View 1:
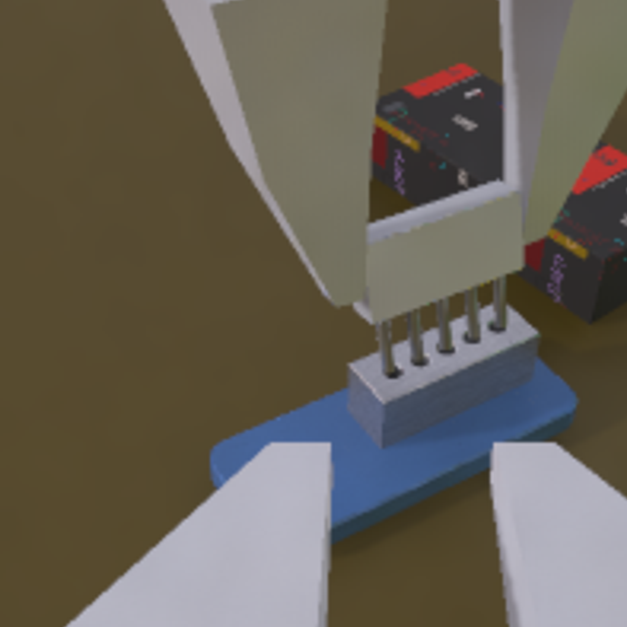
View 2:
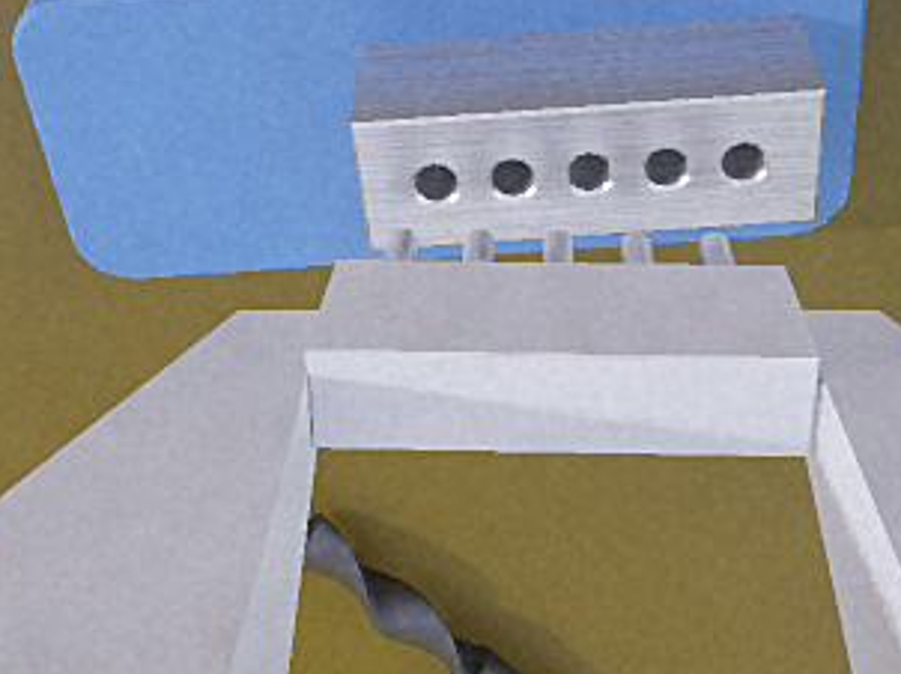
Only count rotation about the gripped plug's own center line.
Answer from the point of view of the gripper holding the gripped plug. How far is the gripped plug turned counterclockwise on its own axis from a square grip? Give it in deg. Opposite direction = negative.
-0.2

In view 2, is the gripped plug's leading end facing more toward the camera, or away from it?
Away

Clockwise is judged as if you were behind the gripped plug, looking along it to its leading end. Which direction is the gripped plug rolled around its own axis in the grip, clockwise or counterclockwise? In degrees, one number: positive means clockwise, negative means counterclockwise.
+0.2
